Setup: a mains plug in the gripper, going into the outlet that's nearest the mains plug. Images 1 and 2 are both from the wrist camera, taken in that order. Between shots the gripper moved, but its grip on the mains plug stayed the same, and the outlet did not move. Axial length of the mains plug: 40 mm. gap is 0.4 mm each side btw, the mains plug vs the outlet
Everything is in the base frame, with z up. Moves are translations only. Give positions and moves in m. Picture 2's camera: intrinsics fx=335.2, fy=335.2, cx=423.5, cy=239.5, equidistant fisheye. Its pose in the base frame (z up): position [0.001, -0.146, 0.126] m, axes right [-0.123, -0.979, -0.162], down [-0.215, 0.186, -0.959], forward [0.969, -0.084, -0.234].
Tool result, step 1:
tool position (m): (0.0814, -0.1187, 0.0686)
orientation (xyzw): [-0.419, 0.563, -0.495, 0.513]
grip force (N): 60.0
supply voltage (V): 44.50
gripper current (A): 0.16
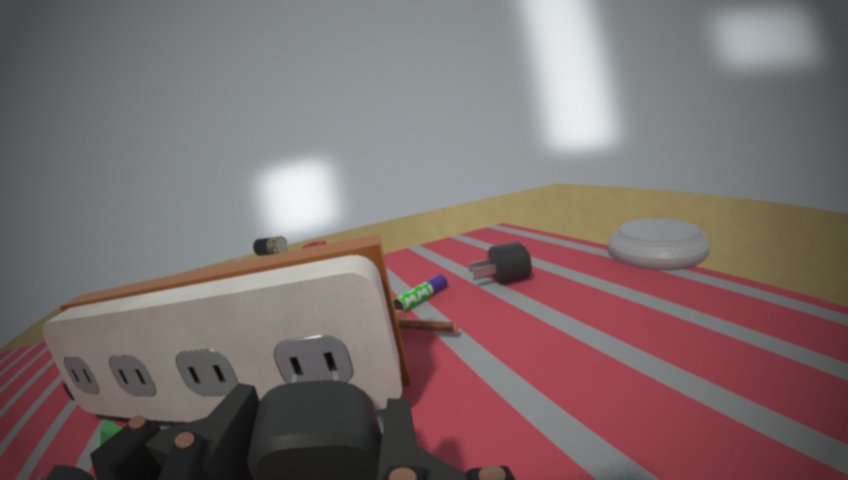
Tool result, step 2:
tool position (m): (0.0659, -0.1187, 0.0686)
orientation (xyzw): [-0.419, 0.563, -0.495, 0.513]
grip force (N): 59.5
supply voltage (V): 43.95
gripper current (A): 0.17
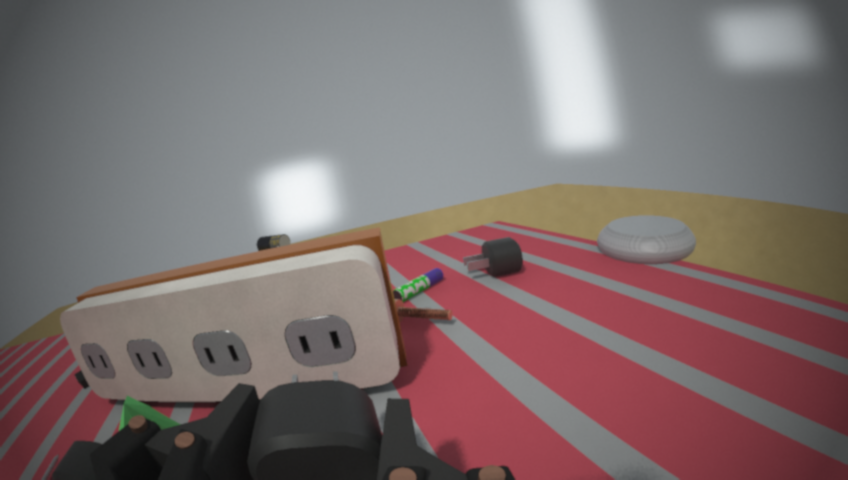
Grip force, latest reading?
59.5 N
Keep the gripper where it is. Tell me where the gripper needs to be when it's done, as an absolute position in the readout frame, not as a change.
(0.0659, -0.1187, 0.0686)
